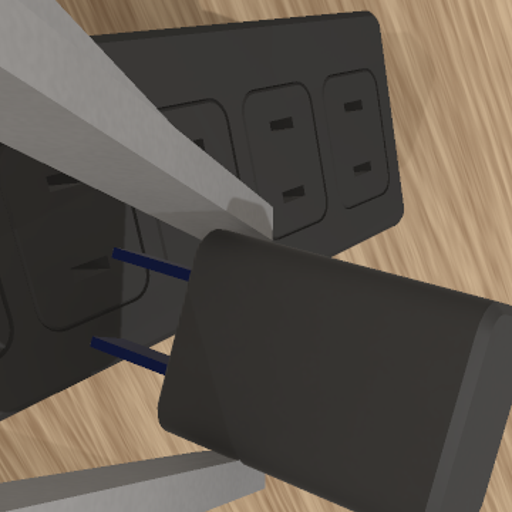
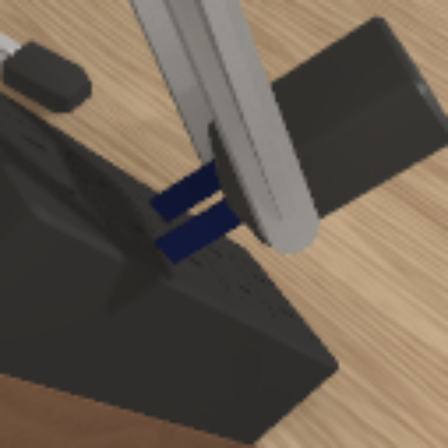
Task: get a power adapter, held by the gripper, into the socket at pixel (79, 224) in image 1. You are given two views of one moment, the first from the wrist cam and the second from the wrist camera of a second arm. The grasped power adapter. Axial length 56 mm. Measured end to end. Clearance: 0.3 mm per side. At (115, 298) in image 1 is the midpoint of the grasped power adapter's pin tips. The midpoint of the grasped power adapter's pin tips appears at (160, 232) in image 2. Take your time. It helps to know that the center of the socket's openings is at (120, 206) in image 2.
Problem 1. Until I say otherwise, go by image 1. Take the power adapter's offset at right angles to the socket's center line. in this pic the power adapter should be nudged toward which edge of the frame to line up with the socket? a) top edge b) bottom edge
a
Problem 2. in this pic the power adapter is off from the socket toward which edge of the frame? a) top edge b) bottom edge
b
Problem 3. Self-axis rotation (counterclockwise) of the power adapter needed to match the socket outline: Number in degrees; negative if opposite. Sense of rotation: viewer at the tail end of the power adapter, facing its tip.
24
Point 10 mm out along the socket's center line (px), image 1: (129, 222)
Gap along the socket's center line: 0.3 cm
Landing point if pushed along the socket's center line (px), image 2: (148, 243)
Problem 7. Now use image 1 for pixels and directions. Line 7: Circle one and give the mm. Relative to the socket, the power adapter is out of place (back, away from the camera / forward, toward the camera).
Back, away from the camera, 3 mm
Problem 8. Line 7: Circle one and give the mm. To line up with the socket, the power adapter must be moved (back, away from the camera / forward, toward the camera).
Forward, toward the camera, 3 mm
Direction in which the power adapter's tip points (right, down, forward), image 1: [-0.83, -0.27, 0.48]
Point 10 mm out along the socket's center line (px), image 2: (155, 172)
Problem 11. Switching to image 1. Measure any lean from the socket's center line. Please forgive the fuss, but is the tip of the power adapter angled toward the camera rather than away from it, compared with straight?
Yes
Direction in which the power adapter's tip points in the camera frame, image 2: [-0.79, 0.52, 0.33]
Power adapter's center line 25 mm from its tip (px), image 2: (268, 165)
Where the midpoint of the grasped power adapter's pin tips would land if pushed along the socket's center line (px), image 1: (99, 298)
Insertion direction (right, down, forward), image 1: [-0.82, -0.05, 0.57]
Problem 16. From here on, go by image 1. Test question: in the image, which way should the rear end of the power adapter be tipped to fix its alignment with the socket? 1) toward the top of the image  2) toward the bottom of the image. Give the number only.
1
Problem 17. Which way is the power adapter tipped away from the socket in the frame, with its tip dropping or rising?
rising
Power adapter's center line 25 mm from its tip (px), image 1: (256, 346)
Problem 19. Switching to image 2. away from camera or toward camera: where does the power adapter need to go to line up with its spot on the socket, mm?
away from camera, 6 mm
